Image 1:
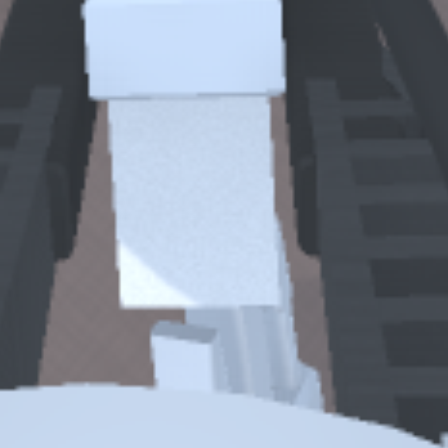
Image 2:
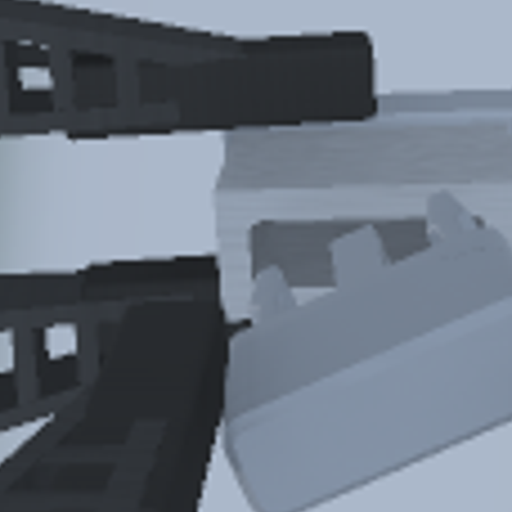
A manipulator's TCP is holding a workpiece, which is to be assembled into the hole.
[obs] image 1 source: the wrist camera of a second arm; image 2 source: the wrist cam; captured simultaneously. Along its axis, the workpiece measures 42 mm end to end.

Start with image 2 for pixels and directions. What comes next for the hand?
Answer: Tilt the workpiece's tail end 5° left and 5° away from the camera, pivoting on its tip. Twist it 21° clockwise, as seen from its tail end. Shift the workpiece 1.2 mm away from the camera. Then guide it straight in.
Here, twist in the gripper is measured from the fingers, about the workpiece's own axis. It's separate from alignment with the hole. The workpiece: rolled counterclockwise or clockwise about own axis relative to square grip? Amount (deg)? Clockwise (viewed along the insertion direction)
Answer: Counterclockwise, 21°
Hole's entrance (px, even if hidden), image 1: (203, 227)
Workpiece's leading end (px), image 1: (218, 275)
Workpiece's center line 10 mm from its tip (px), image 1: (230, 358)
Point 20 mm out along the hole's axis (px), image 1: (213, 406)
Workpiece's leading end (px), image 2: (363, 259)
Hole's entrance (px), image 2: (367, 252)
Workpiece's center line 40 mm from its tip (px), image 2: (395, 406)
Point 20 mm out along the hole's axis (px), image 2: (360, 330)
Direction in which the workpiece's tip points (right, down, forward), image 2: [-0.02, -0.13, 0.99]
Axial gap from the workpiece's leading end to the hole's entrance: 5.2 mm
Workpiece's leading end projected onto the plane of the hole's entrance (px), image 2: (365, 241)
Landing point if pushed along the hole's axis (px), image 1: (215, 228)
